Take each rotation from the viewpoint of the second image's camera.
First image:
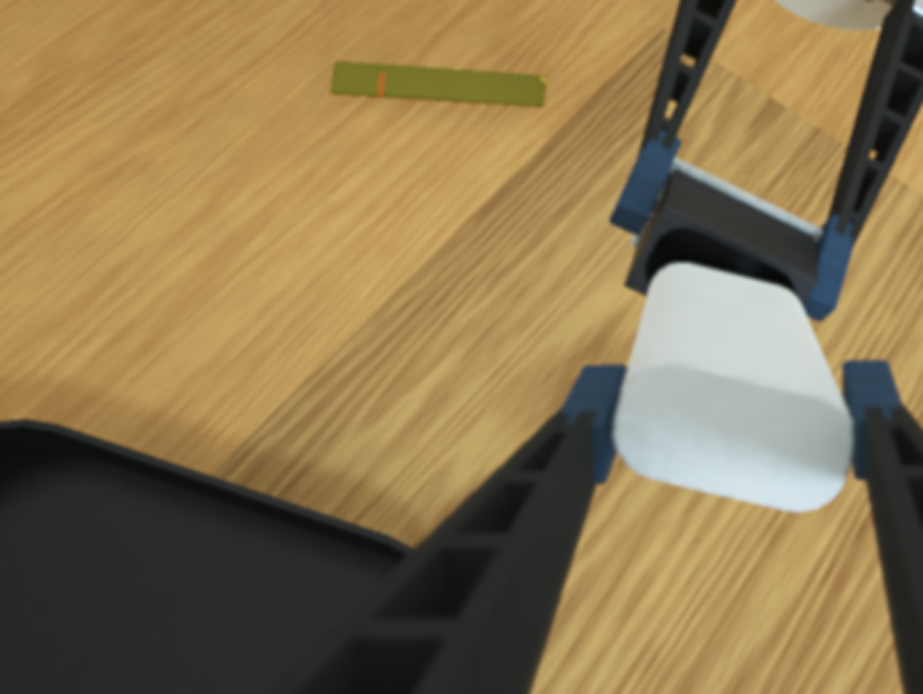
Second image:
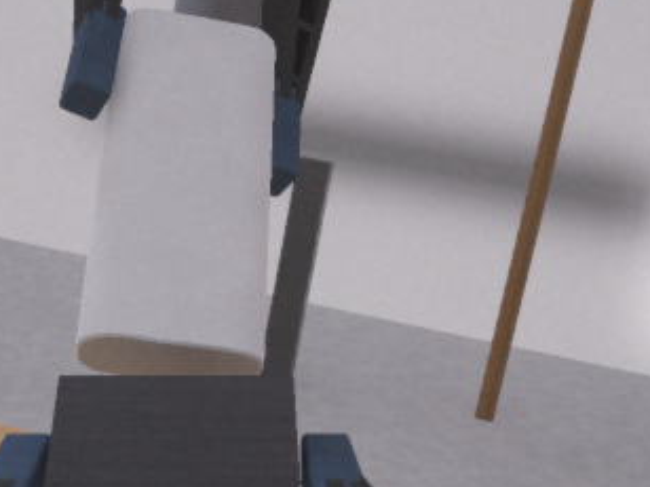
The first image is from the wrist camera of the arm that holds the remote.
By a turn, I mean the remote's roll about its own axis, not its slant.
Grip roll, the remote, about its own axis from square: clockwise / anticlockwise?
Anticlockwise

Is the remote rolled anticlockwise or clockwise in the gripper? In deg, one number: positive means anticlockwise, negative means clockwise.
16
